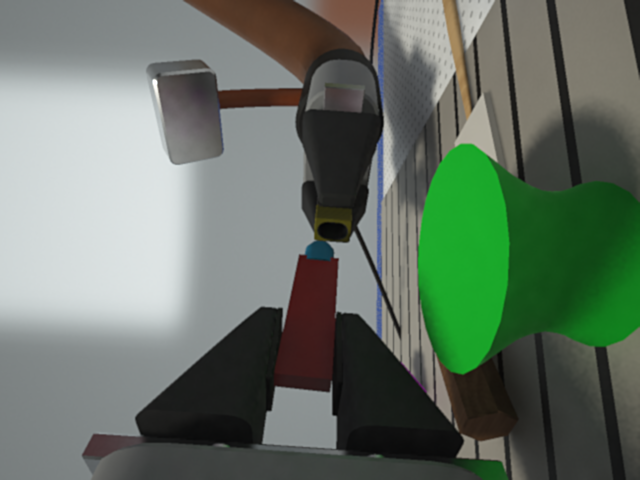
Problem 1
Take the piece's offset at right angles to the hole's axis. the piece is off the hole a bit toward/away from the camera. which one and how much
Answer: away, 6 mm
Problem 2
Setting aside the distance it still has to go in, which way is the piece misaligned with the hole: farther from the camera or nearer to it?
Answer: Farther
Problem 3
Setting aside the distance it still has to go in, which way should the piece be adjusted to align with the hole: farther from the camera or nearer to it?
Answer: Nearer
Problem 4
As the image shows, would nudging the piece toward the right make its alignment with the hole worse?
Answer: No
